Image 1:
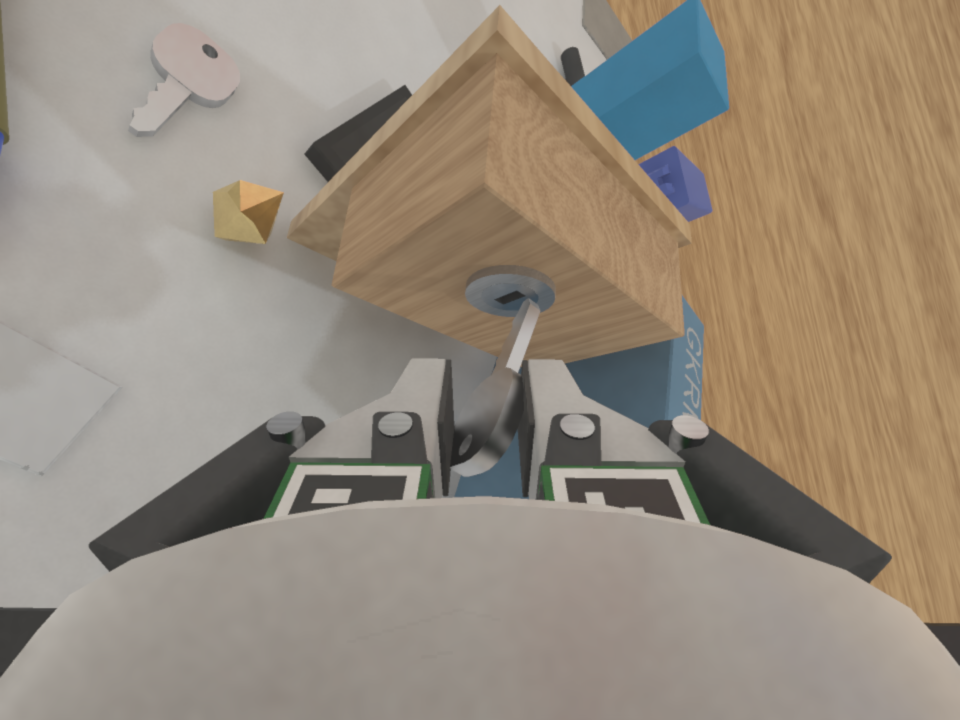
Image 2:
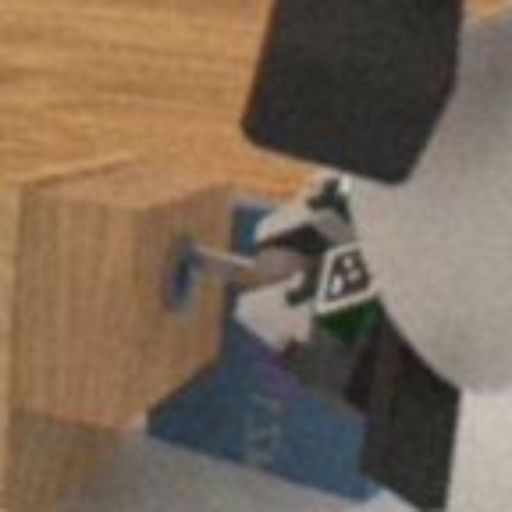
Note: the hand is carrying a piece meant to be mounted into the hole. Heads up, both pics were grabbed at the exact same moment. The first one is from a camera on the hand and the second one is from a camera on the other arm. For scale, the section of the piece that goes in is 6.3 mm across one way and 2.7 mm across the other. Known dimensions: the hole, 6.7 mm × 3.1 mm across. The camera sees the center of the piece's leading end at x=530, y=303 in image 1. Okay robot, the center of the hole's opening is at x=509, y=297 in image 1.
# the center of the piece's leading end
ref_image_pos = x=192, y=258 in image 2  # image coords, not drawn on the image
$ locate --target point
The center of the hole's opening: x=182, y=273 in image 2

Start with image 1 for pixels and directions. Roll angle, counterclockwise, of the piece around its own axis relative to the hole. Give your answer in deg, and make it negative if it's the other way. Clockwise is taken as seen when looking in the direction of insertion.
+16
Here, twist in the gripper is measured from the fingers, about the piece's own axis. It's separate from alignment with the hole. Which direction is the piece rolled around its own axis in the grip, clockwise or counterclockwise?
clockwise
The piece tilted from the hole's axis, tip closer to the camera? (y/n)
no
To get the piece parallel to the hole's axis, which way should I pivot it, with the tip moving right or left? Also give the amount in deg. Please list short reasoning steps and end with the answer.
Tip at x=530, y=303
30 mm back along its center line: x=484, y=423
If it were straight, that would be at x=523, y=443
The difference has a component of 39.9 px left
At about 5.39 px/mm, that's 39.9 / 5.39 = 7.4 mm
Its back end leans asin(7.4 / 30) = 14° that way, so its tip points right
Final answer: left, 14°
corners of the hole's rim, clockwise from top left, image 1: x=493, y=299, x=516, y=290, x=526, y=295, x=503, y=304
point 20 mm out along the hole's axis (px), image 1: x=503, y=386
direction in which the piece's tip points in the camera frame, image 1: [0.34, -0.79, 0.51]
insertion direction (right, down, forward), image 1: [0.08, -0.94, 0.33]
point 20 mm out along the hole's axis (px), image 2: x=262, y=286
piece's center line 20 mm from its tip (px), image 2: x=259, y=276
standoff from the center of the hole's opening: 1.1 mm
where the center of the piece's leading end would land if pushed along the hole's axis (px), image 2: x=187, y=258
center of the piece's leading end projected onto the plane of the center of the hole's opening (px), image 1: x=530, y=298
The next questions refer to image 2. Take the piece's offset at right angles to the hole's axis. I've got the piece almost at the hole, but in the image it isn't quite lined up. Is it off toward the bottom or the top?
top
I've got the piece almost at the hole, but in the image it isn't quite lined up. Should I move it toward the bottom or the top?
bottom
